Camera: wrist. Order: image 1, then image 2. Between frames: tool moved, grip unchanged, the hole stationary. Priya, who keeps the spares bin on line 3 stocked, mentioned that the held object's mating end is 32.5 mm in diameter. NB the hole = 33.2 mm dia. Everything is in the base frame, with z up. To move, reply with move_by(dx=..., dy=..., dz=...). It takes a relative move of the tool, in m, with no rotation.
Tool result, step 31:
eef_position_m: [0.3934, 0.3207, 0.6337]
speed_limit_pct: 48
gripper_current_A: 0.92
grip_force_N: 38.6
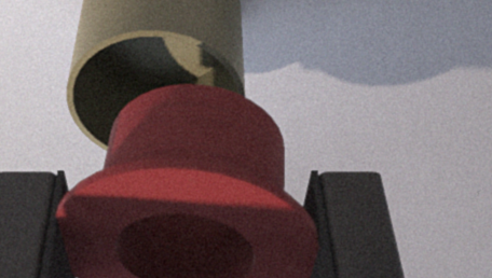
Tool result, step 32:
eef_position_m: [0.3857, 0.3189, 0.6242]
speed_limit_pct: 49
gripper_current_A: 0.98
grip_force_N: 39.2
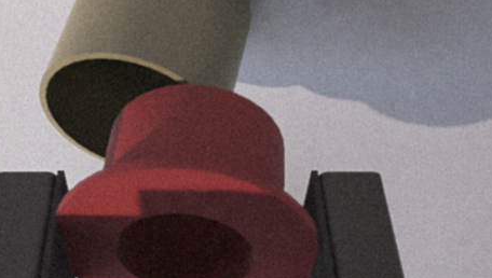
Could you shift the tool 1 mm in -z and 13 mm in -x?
move_by(dx=-0.0130, dy=0.0000, dz=-0.0010)
